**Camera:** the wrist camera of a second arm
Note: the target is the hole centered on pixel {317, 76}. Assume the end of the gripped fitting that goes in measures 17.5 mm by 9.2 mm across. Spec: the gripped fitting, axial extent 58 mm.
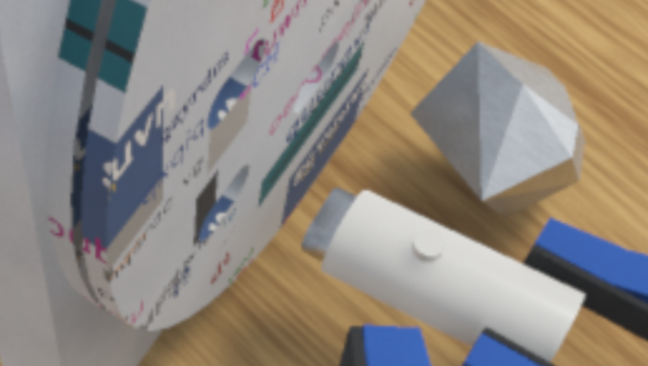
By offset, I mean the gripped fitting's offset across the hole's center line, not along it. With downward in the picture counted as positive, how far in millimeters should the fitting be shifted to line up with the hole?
-26 mm

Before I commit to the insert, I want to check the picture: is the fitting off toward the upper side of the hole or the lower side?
It's off toward the lower side in the picture.

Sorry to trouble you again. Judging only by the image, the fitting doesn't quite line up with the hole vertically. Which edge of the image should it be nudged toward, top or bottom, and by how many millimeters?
Top, 26 mm

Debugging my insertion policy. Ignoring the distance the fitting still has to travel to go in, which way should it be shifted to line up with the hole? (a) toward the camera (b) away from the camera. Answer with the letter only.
a

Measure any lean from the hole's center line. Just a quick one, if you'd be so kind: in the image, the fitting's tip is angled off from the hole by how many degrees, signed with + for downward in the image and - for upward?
+2°

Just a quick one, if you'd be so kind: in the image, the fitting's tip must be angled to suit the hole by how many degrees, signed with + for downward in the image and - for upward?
-2°
